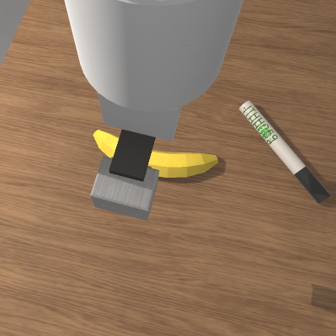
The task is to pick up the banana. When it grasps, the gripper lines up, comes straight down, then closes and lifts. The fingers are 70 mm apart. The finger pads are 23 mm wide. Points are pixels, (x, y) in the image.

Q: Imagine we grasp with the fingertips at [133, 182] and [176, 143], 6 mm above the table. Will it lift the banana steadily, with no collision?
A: Yes.
